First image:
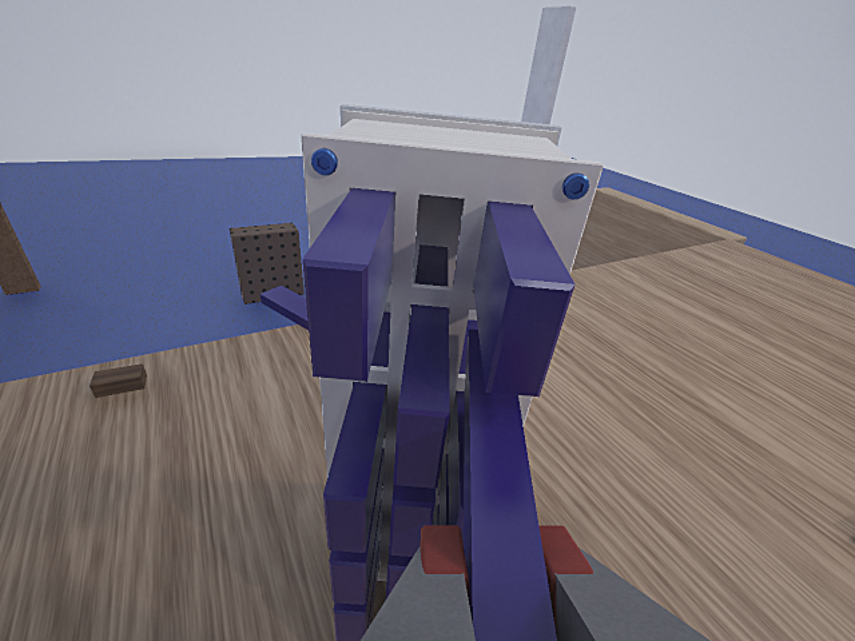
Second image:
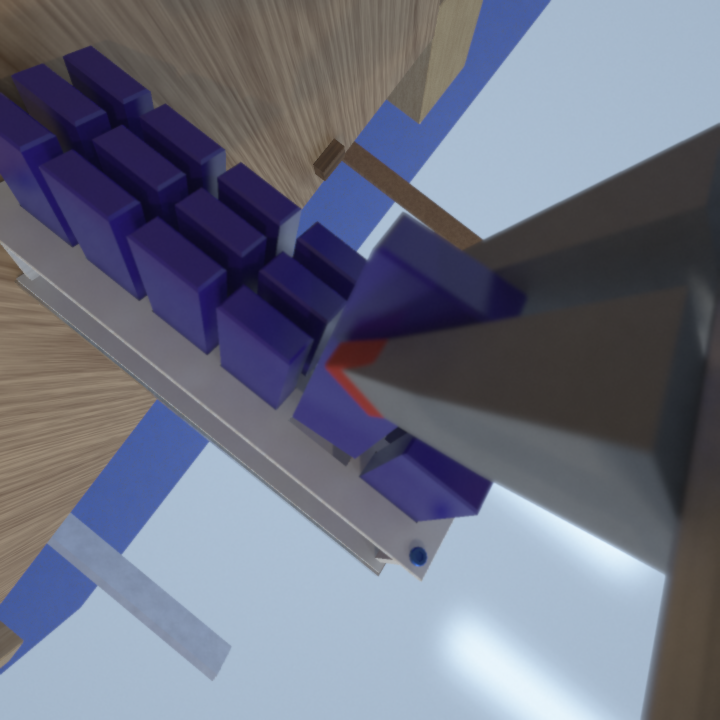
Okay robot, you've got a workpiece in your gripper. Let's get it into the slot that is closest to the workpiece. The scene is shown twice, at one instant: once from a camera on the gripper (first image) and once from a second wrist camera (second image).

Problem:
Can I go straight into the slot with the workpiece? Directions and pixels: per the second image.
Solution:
Not yet. Roll the workpiece 5 degrees clockwise, as seen from its tail end. Then push it straight in.
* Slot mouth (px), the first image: (481, 347)
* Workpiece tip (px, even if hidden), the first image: (484, 364)
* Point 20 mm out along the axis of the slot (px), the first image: (487, 392)
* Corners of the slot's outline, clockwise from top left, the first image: (469, 309), (508, 313), (493, 381), (457, 377)
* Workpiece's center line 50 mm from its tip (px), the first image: (495, 532)
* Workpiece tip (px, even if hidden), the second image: (331, 425)
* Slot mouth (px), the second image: (326, 431)
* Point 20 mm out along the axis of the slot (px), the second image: (339, 416)
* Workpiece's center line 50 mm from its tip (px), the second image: (378, 367)
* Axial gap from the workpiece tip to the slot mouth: 8 mm
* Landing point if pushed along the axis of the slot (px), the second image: (326, 431)
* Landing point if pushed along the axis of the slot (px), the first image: (482, 347)

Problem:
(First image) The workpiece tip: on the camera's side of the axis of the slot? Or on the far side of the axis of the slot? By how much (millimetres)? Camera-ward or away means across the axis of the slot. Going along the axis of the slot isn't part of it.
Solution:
0 mm
